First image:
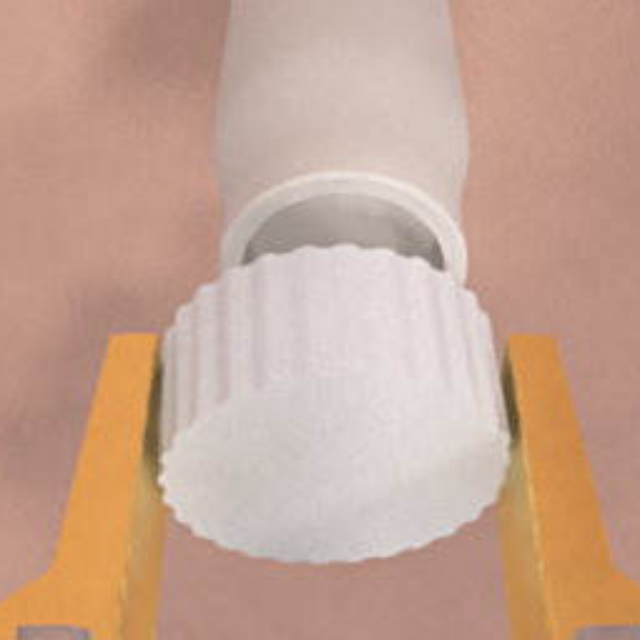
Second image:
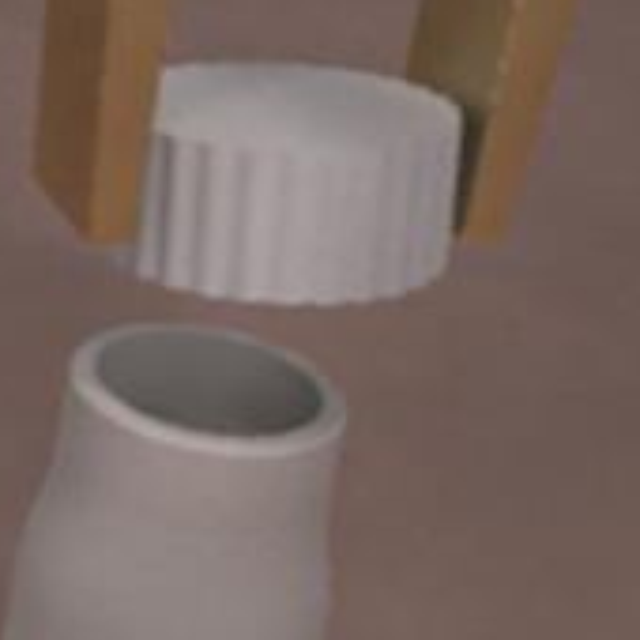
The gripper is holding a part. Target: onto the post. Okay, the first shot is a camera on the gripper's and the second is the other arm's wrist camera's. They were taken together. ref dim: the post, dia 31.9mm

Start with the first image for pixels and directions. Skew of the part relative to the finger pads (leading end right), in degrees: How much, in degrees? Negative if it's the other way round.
-4
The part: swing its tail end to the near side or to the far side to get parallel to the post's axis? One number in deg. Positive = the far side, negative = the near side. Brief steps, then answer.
If it were straight, the part would be seen about 46° from end-on
It's seen about 52° from end-on
Its tail end leans 52 - 46 = 6° to the far side, so its leading end points to the near side
Final answer: -6
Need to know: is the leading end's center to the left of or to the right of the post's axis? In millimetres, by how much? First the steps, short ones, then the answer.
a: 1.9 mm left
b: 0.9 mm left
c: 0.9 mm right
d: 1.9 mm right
Leading end at (327, 358), post at (343, 273)
Gap along the axis ≈ 19.1 mm
Pushed straight on, it lands at (327, 249)
Its miss has a component of 15.3 px left
Scale that way ≈ 7.9 px/mm
Offset = 15.3 / 7.9 = 1.9 mm
Final answer: a
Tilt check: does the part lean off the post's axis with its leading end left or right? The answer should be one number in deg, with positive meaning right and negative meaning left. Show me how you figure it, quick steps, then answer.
Leading end at (327, 358)
10 mm back along its center line: (333, 431)
If it were straight, that would be at (327, 425)
The difference has a component of 5.7 px right
At about 9.21 px/mm, that's 5.7 / 9.21 = 0.6 mm
Its tail end leans asin(0.6 / 10) = 3° that way, so its leading end points left
Final answer: -3
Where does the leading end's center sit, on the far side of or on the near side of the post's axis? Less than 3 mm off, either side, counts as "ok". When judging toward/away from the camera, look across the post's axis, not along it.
near side
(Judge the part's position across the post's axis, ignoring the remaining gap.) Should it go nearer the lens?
No
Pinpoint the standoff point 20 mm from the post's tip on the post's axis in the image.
(344, 388)
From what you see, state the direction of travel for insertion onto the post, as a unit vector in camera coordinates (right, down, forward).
[0.00, -0.78, 0.63]
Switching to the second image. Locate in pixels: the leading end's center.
(267, 245)
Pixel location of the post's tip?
(208, 381)
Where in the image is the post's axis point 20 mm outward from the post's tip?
(237, 224)
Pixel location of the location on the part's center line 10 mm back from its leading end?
(274, 159)
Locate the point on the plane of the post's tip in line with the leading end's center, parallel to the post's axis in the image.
(237, 398)
